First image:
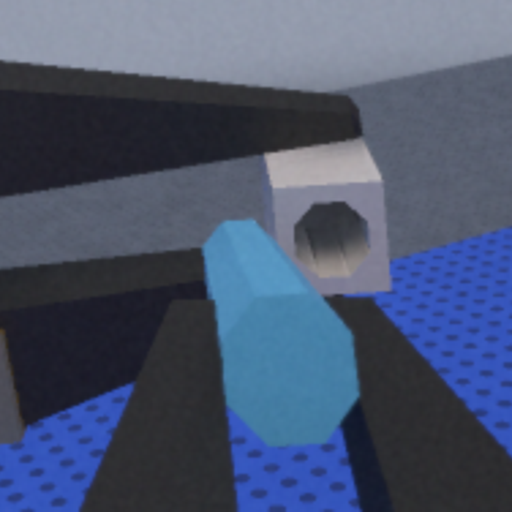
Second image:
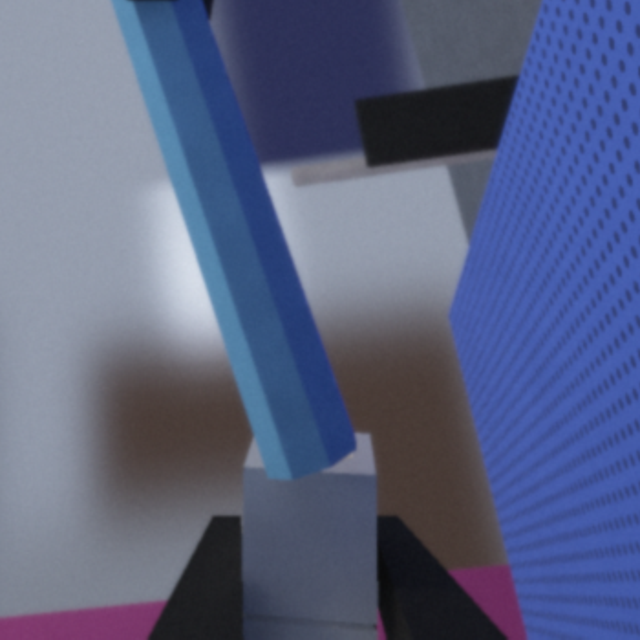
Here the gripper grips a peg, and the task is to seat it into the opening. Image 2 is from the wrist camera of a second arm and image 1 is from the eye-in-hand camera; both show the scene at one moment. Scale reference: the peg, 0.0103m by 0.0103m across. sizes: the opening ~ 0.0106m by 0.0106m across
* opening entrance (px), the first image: [331, 239]
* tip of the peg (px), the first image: [240, 260]
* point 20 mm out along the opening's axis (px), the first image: [357, 316]
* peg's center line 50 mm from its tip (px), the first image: [267, 319]
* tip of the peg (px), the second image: [312, 457]
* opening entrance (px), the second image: [311, 449]
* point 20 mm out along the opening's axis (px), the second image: [311, 289]
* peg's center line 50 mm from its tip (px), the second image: [172, 46]
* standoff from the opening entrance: 0.0033 m
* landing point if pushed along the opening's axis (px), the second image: [312, 488]
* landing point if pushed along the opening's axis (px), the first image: [239, 249]
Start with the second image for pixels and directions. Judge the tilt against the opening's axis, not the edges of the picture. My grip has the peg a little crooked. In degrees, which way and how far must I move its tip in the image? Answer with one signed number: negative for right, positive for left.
20°
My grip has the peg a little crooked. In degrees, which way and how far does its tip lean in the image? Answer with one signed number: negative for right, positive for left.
-20°
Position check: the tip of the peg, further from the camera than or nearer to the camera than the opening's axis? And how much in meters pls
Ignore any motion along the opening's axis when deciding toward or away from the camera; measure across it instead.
nearer, 0.0132 m
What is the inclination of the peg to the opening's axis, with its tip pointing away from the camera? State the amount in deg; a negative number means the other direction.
-1
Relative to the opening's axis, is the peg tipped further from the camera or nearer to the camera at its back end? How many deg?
further, 1 degree
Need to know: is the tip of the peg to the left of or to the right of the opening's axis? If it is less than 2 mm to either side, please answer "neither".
neither
